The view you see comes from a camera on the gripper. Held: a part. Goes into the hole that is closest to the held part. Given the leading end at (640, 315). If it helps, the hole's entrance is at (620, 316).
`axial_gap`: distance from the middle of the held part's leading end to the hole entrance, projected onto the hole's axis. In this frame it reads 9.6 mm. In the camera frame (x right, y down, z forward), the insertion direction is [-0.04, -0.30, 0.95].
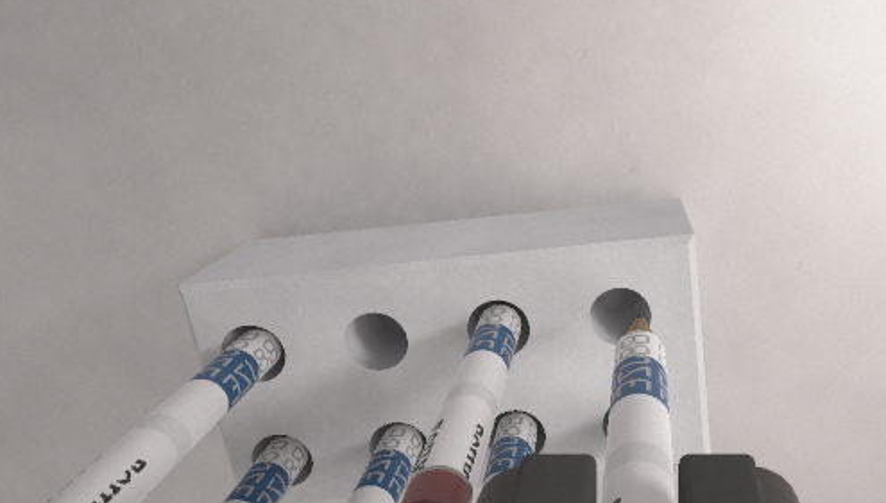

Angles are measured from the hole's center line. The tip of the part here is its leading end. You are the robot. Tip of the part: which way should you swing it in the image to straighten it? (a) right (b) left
b
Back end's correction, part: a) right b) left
a
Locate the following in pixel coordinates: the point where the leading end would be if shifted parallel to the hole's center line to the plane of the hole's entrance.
(638, 298)
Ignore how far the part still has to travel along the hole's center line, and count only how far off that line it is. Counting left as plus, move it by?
4.0 mm
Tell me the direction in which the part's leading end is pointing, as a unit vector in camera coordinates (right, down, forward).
[0.00, -0.30, 0.95]
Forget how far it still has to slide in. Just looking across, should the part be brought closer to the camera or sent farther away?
farther away
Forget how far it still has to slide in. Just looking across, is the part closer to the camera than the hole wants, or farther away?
closer
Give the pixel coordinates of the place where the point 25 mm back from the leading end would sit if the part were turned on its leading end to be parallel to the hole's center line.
(646, 371)
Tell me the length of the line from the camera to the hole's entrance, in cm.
15.9 cm
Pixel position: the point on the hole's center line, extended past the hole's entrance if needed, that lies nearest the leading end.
(621, 335)
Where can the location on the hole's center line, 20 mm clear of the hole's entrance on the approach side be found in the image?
(622, 357)
